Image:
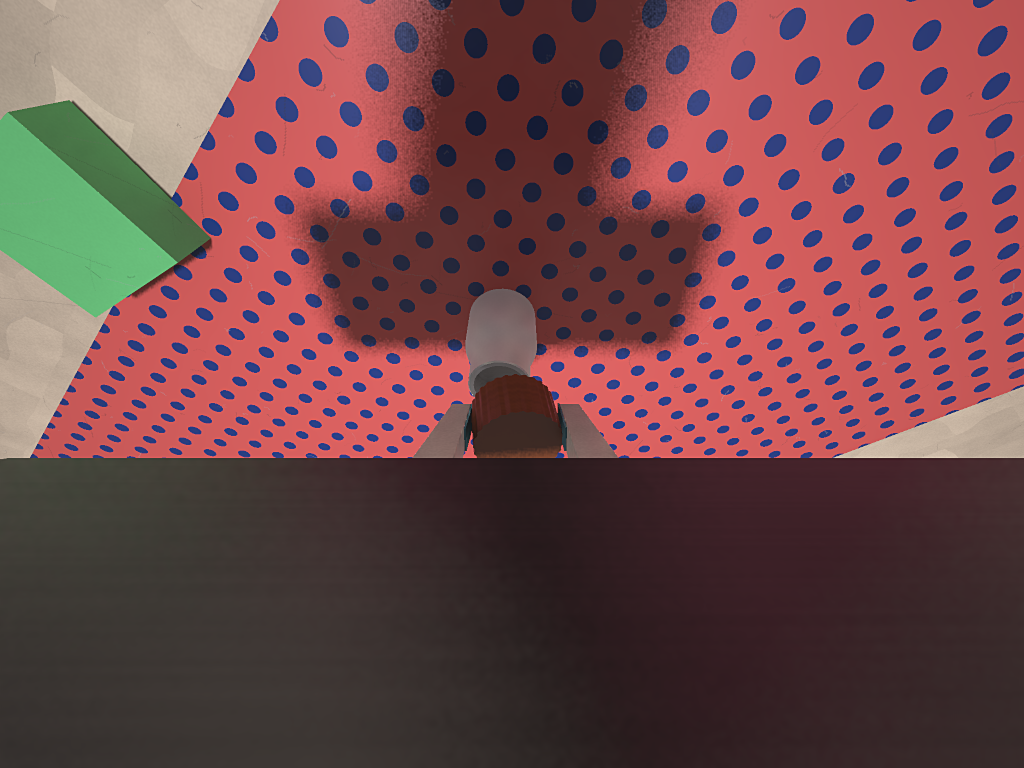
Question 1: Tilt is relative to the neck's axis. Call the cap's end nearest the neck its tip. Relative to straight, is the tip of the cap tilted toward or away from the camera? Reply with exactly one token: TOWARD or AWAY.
AWAY
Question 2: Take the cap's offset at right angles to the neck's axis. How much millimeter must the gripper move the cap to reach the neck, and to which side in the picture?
4.8 mm to the left
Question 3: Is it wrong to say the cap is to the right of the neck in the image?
No
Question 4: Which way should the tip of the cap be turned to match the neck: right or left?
Right
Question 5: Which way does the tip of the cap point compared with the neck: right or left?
Left
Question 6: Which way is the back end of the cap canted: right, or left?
It's canted right.
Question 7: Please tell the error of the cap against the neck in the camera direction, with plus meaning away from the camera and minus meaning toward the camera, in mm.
-1.1 mm
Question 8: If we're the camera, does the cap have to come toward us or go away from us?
away from us
